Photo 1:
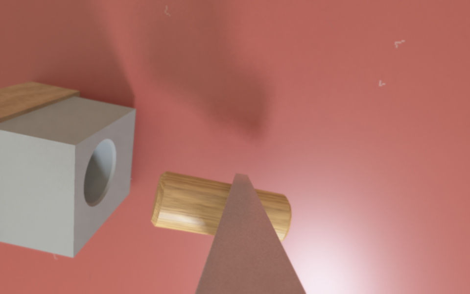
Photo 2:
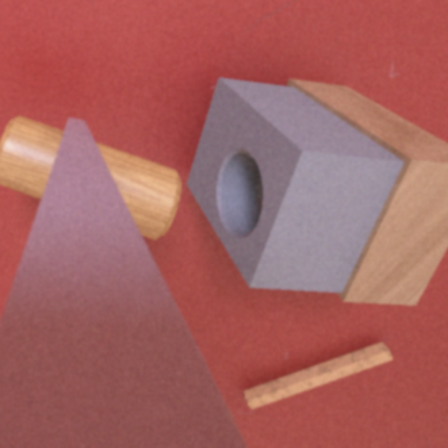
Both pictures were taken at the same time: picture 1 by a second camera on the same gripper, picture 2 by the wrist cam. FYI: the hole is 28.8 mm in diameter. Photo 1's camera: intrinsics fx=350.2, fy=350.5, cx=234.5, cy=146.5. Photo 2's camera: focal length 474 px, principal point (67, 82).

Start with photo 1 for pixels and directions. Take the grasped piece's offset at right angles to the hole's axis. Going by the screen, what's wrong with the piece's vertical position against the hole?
It's low
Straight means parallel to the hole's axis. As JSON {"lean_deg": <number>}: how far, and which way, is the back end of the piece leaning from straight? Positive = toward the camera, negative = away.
{"lean_deg": -17}
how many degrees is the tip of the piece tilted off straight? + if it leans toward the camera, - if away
+17°
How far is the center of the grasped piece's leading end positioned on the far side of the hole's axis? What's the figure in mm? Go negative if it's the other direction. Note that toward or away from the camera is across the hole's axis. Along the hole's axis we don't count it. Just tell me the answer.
-10
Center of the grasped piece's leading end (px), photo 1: (155, 197)
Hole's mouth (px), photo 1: (101, 172)
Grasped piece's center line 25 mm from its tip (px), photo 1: (213, 207)
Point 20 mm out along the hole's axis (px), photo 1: (143, 181)
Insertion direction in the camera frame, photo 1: [-0.98, -0.20, 0.04]
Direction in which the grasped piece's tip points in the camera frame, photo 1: [-0.95, -0.21, -0.25]
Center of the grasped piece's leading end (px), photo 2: (169, 205)
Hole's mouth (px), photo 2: (237, 192)
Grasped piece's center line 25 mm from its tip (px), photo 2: (96, 180)
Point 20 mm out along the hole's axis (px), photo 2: (185, 187)
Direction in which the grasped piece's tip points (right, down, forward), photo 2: [0.95, 0.32, -0.05]
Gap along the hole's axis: 29 mm
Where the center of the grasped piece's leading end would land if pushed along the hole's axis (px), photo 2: (252, 212)
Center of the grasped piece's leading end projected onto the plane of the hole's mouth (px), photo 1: (88, 183)
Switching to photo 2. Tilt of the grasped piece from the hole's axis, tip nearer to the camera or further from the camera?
Nearer
